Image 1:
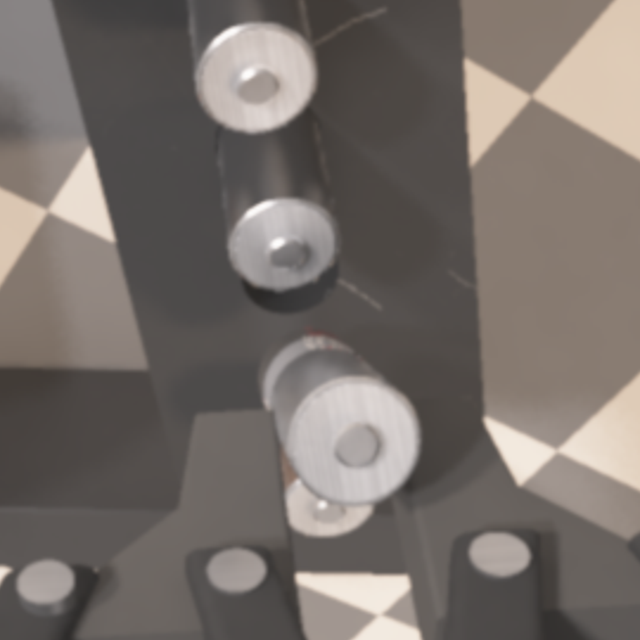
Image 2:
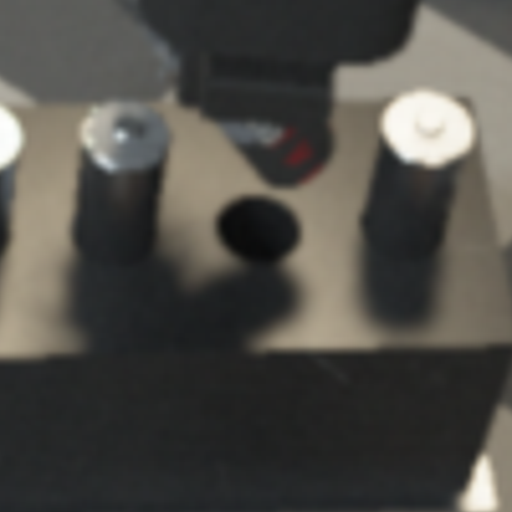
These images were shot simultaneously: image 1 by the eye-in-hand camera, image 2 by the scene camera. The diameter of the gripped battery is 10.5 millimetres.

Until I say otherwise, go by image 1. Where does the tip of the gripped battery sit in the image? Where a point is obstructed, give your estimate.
[307, 377]
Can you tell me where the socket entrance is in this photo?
[290, 275]
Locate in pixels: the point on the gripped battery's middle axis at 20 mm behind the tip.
[325, 402]
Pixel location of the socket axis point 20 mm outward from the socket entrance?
[309, 392]
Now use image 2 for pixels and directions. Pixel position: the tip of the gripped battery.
[298, 155]
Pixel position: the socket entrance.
[258, 228]
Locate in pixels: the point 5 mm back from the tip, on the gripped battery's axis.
[279, 132]
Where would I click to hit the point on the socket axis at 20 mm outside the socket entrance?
[279, 125]
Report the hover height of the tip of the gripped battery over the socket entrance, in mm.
14
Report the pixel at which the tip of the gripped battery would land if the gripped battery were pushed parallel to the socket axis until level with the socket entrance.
[282, 227]
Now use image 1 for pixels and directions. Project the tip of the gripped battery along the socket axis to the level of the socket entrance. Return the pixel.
[294, 296]
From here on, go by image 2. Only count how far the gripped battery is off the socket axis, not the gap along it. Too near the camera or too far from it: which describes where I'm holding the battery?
Too far from it.
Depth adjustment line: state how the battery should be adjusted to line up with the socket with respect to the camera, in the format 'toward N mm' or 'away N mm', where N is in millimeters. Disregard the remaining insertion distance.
toward 1 mm
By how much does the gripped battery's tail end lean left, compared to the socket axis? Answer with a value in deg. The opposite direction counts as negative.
33
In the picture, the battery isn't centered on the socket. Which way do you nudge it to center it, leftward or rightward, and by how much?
Leftward, 3 mm
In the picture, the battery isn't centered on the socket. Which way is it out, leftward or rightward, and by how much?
Rightward, 3 mm
